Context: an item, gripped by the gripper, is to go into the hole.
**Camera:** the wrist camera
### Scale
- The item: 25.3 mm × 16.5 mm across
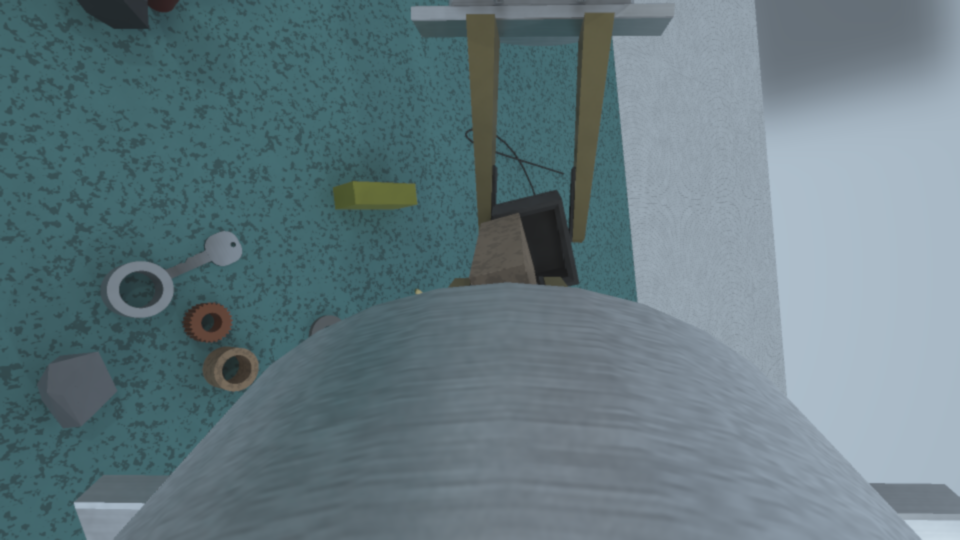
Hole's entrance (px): [536, 250]
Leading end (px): [507, 246]
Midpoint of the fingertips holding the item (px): [507, 291]
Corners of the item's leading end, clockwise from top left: [480, 223], [518, 212], [533, 268], [497, 277]
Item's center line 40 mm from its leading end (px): [507, 276]
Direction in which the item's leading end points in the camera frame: [0.04, -0.32, 0.95]
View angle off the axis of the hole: 16°
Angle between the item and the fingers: 0°
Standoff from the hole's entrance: 0.01 cm
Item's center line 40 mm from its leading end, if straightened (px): [507, 276]
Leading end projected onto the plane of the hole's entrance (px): [507, 245]
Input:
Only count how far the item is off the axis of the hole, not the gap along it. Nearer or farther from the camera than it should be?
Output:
nearer
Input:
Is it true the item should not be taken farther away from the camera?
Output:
No
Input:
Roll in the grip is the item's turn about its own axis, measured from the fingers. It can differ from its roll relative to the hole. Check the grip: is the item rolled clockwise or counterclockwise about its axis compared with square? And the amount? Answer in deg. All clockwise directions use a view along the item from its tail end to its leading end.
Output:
Counterclockwise, 15°
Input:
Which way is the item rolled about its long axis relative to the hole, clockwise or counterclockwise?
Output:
Counterclockwise
